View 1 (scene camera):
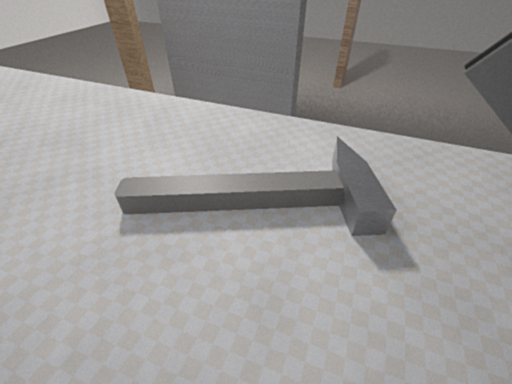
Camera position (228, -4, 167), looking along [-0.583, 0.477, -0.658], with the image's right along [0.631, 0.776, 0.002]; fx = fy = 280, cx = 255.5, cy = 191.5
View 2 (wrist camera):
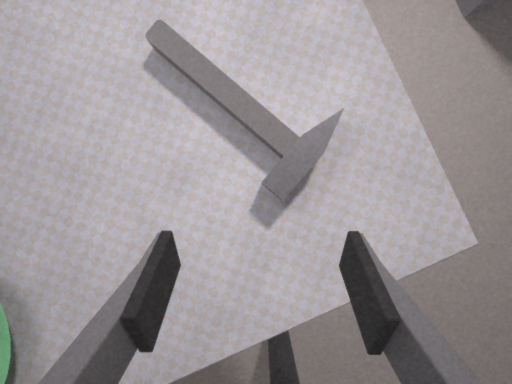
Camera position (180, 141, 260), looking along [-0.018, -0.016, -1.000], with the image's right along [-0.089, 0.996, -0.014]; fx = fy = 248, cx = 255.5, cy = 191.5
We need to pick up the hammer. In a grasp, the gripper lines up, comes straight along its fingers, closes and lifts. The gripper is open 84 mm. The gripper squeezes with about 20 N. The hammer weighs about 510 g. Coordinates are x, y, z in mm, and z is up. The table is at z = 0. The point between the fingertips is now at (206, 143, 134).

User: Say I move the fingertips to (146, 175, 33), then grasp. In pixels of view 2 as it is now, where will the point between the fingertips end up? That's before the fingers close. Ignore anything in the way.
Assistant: (300, 162)

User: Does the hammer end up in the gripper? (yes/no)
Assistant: no

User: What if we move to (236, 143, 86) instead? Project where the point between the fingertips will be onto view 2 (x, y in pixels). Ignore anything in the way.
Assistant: (255, 276)

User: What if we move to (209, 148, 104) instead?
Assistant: (267, 244)

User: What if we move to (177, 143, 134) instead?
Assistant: (264, 192)

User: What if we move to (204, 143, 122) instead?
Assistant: (259, 239)

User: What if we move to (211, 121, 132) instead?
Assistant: (216, 252)

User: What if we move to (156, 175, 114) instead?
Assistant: (321, 162)

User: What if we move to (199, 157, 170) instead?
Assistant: (301, 252)

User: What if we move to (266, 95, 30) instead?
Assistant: (202, 284)
